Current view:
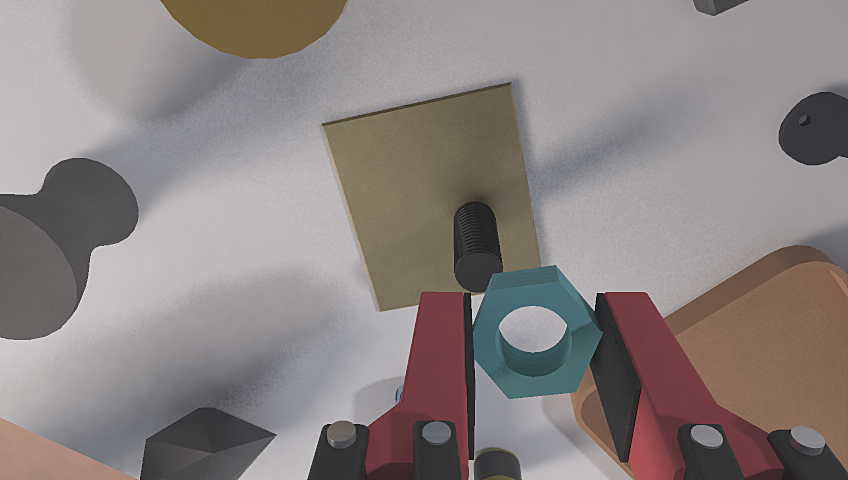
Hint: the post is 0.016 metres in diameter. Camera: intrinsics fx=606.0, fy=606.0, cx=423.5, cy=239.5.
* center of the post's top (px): (478, 272)
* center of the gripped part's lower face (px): (532, 320)
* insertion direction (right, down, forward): [0.04, -0.45, 0.89]
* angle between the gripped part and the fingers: 15.9 degrees
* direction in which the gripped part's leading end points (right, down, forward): [0.16, -0.22, 0.96]
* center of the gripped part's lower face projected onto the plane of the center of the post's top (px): (514, 235)
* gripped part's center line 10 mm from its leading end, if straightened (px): (537, 345)

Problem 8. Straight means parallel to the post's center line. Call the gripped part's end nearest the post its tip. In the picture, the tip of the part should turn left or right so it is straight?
left

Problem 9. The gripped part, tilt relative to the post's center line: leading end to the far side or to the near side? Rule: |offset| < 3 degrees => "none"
far side

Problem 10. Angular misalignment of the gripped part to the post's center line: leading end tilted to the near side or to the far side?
far side

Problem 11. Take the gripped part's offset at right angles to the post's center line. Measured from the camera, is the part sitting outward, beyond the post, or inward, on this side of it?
Inward

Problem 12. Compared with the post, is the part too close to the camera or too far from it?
Too close
